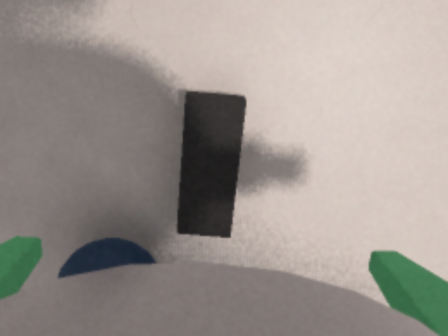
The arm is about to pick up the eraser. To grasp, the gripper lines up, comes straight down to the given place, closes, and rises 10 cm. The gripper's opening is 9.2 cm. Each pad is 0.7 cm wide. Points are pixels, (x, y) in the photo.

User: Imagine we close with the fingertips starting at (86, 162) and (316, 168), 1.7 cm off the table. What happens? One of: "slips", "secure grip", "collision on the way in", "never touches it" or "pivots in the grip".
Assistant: never touches it
